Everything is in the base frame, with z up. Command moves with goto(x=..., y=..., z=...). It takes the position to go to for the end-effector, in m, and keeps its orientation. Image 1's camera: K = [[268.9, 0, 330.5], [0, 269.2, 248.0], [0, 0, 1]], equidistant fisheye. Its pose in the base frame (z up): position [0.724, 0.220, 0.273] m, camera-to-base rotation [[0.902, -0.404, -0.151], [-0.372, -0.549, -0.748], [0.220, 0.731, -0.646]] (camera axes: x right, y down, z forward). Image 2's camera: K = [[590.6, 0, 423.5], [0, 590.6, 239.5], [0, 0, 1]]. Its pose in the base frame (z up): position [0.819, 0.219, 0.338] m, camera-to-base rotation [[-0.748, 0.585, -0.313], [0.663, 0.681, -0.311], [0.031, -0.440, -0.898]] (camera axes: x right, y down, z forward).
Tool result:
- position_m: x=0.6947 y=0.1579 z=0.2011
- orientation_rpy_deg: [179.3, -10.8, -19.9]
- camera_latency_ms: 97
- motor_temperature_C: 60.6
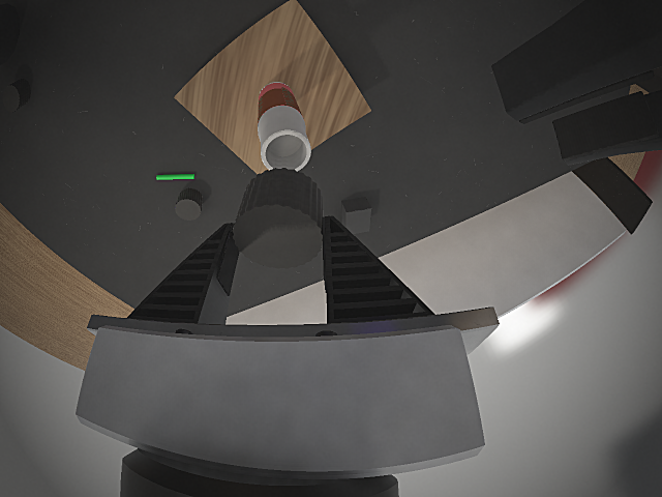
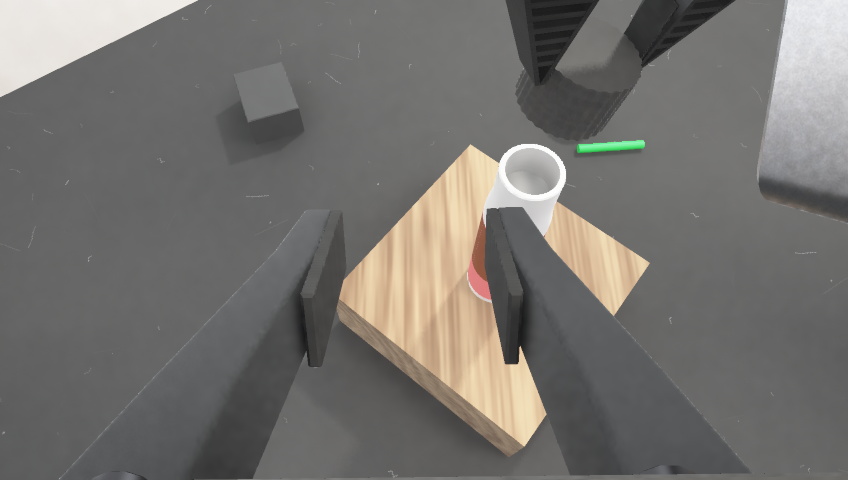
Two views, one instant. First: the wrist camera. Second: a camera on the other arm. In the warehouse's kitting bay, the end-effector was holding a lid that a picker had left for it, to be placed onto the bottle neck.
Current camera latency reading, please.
97 ms
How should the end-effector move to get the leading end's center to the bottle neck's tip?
goto(x=0.7005, y=0.1594, z=0.1667)
